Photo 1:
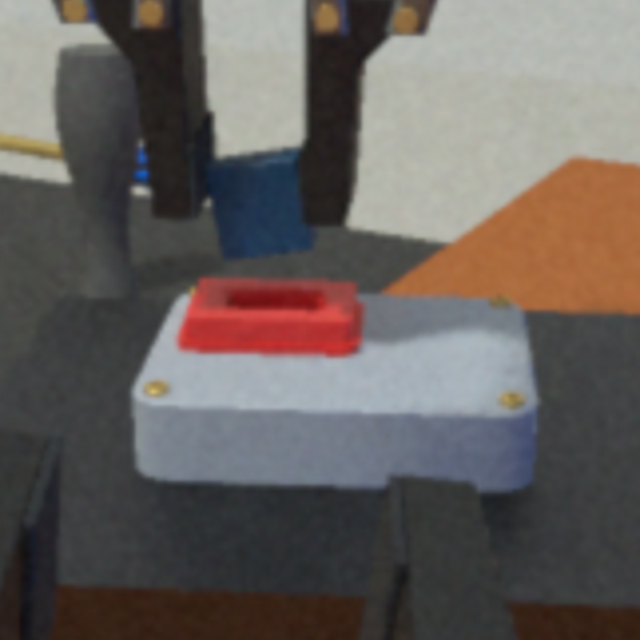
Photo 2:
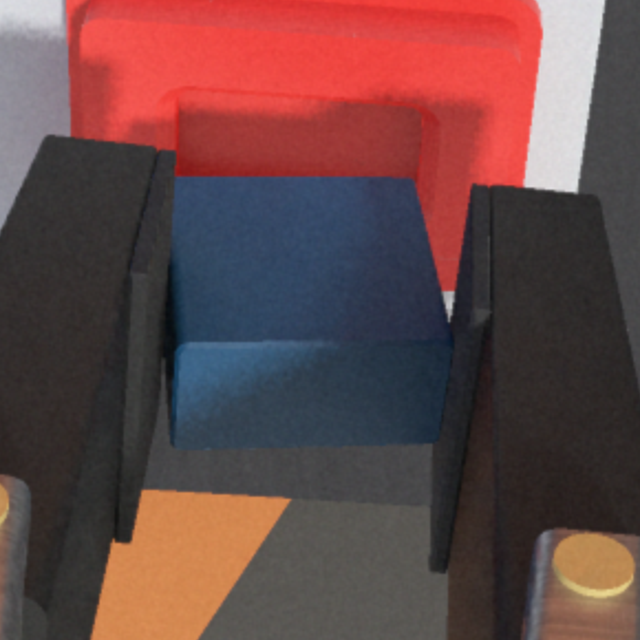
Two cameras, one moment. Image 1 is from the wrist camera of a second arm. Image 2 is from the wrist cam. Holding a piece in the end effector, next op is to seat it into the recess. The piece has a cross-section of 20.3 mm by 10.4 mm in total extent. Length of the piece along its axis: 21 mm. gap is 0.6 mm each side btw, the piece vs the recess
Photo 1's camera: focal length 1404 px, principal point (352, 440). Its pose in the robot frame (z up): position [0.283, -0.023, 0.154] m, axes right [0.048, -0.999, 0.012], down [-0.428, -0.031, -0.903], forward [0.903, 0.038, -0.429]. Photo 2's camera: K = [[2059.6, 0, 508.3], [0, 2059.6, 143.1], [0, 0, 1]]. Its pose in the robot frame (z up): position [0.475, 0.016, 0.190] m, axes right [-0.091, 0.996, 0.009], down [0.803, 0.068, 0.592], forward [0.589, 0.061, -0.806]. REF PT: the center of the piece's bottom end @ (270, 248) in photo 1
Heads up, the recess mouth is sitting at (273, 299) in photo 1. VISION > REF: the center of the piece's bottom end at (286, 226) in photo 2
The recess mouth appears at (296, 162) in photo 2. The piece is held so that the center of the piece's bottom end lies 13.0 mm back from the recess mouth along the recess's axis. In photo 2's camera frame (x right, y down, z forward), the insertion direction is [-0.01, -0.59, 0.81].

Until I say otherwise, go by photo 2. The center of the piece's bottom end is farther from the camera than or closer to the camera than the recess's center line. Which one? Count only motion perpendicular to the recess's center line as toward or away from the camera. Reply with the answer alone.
closer

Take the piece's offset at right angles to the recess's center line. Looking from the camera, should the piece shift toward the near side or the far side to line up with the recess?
Far side

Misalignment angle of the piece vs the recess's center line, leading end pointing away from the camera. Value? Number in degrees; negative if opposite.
2

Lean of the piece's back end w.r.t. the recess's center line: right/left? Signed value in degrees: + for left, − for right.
-10

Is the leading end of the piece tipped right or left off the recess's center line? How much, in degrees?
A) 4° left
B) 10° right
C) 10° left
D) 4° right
C

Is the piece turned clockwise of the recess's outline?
Yes.

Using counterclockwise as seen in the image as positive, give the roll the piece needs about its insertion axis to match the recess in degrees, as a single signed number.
3
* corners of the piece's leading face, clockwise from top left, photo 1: (230, 246), (318, 235), (312, 250), (222, 262)
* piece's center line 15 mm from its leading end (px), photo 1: (258, 183)
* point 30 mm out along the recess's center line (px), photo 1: (271, 169)
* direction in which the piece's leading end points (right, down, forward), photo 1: [0.16, 0.89, 0.44]
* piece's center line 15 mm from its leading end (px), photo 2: (305, 347)
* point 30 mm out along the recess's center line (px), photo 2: (267, 400)
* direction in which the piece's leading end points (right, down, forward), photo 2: [-0.18, -0.58, 0.80]
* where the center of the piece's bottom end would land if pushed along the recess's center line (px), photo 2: (298, 132)
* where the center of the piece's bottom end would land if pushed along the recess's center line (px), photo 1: (271, 303)
